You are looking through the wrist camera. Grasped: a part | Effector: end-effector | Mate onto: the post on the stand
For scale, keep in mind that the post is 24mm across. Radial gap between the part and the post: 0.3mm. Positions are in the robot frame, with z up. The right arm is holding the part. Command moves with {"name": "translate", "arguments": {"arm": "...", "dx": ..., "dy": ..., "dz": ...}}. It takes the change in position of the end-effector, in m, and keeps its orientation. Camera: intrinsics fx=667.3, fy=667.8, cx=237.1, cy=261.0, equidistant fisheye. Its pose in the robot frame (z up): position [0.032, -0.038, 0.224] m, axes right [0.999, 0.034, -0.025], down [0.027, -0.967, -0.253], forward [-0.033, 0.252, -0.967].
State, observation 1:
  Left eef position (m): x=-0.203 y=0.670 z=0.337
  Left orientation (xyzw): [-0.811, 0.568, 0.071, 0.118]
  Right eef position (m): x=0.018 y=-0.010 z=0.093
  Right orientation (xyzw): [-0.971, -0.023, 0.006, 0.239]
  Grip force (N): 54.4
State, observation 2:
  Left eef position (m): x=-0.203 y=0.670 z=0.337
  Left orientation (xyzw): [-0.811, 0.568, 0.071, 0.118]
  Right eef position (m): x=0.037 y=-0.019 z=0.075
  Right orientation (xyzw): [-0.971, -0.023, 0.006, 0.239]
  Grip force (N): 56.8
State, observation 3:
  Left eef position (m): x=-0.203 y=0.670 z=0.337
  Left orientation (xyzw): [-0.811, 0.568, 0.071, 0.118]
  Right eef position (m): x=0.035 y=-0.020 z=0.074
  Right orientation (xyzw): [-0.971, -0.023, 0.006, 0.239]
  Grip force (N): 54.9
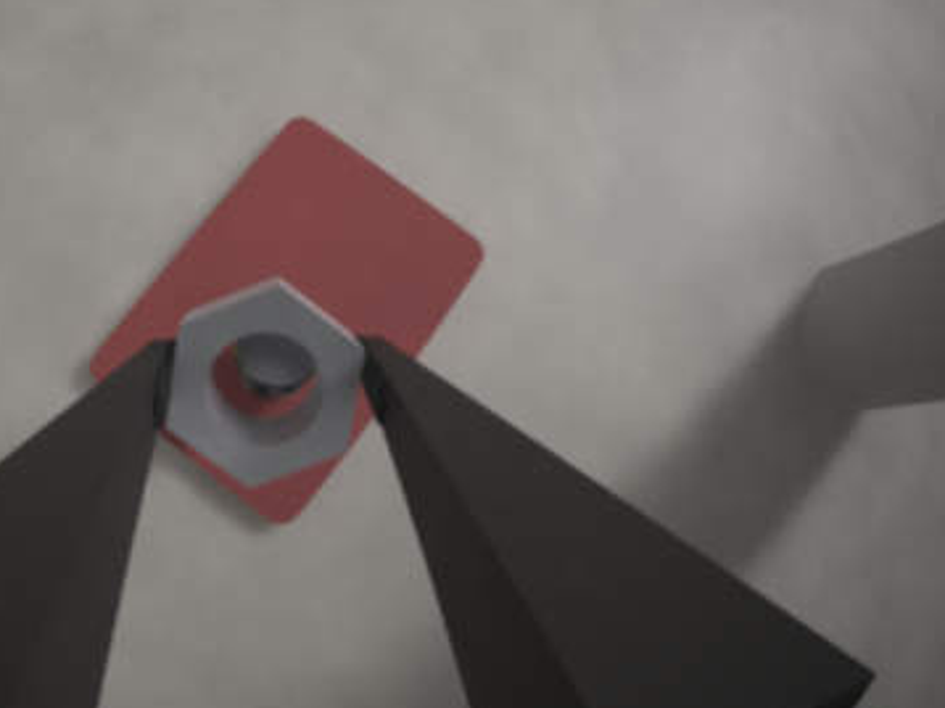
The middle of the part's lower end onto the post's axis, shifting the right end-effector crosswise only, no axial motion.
{"name": "translate", "arguments": {"arm": "right", "dx": 0.004, "dy": 0.007, "dz": 0.000}}
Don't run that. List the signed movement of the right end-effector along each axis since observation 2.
x=-0.002 y=-0.001 z=-0.001
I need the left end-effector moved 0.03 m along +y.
{"name": "translate", "arguments": {"arm": "left", "dx": 0.000, "dy": 0.030, "dz": 0.000}}
